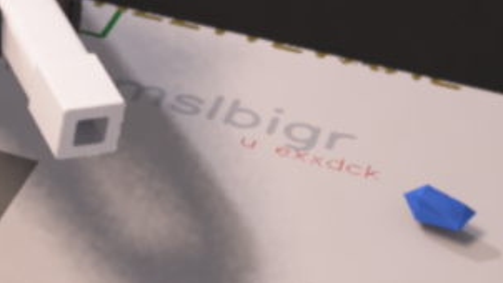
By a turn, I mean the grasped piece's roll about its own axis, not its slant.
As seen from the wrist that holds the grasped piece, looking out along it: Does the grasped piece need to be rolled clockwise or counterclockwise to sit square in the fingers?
Clockwise
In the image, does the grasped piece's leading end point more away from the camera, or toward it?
Toward
